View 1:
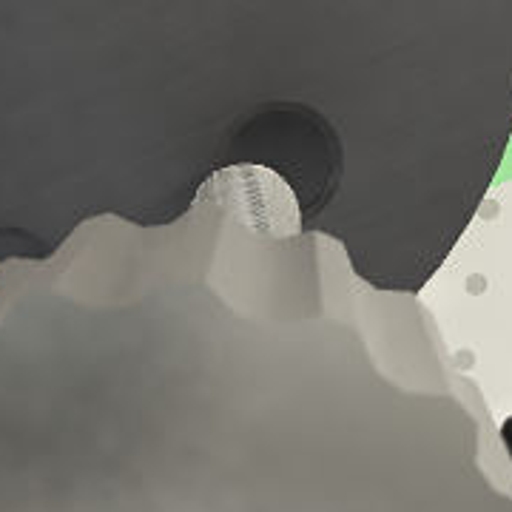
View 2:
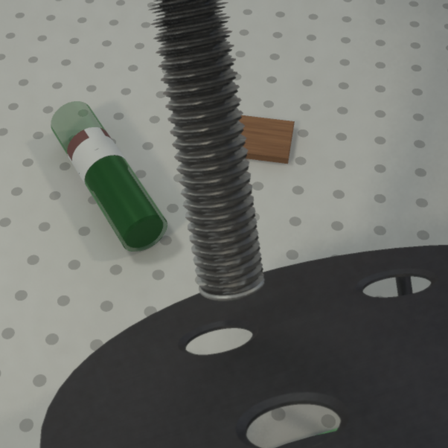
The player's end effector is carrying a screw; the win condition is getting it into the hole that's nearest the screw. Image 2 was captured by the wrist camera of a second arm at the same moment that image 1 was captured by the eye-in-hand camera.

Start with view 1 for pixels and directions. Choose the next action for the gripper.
Tilt the screw's rear end 3° right and 7° farther from the camera, pivoting on its leading end. Shift the screw 7 mm right and 4 mm closer to the camera. Then slide it straight in.
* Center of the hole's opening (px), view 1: [277, 168]
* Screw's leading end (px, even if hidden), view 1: [245, 218]
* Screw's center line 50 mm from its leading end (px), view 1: [228, 305]
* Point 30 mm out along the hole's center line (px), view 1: [288, 224]
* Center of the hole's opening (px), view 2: [217, 336]
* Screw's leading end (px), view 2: [231, 286]
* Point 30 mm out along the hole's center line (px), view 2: [195, 239]
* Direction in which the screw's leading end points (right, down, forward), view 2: [0.17, 0.89, 0.41]
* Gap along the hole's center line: 13 mm
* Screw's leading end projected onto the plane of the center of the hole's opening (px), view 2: [240, 326]
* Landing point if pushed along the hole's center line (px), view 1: [243, 195]
